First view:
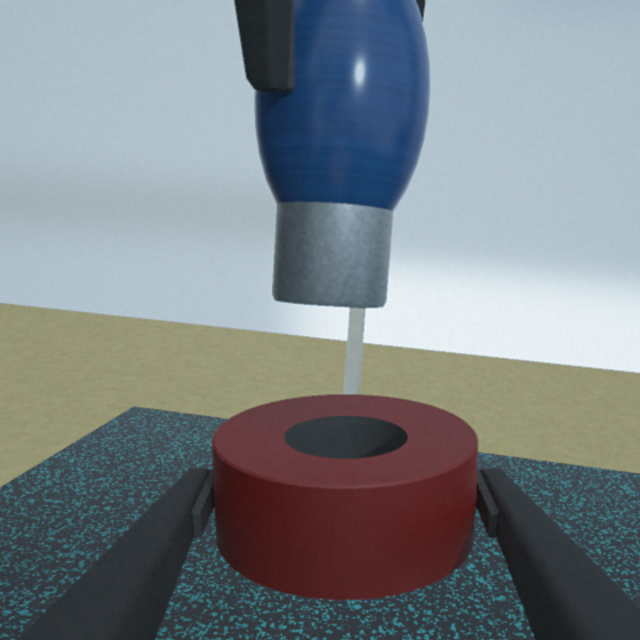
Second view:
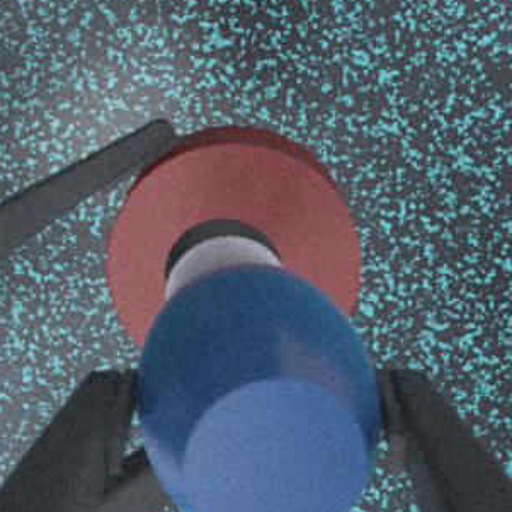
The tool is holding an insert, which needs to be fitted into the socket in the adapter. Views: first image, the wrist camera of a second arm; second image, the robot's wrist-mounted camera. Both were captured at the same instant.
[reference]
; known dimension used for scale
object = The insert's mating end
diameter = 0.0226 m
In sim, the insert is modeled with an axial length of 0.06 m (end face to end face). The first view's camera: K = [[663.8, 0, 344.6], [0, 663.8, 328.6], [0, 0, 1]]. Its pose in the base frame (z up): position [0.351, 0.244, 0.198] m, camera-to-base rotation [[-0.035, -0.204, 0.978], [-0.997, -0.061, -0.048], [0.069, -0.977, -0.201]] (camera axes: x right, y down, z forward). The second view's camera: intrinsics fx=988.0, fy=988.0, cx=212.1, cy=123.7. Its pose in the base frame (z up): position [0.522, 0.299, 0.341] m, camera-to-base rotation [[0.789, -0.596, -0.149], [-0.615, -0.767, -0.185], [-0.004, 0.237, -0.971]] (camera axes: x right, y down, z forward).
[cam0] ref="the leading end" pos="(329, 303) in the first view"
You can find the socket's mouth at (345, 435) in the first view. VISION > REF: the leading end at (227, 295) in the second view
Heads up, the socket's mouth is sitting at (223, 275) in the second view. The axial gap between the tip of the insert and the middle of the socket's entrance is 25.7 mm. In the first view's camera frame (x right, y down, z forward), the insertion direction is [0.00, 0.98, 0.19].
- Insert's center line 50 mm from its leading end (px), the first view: (345, 39)
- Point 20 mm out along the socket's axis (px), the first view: (345, 336)
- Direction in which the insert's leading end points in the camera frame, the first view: [-0.07, 0.99, 0.09]
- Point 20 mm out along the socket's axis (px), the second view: (220, 310)
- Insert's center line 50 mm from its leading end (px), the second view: (265, 428)
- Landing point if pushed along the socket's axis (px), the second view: (230, 252)
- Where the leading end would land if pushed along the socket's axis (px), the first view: (329, 428)
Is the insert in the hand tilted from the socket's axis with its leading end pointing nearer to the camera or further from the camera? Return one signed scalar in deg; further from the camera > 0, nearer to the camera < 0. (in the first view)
-6
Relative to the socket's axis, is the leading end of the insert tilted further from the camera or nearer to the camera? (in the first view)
Nearer
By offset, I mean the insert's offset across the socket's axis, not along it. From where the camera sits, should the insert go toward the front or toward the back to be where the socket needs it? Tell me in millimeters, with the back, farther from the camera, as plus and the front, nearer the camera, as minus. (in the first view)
-4.0 mm
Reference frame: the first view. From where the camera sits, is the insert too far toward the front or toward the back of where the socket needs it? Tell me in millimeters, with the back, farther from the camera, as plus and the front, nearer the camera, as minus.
+4.0 mm
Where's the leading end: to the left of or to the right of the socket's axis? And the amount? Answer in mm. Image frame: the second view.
Right, 1.0 mm
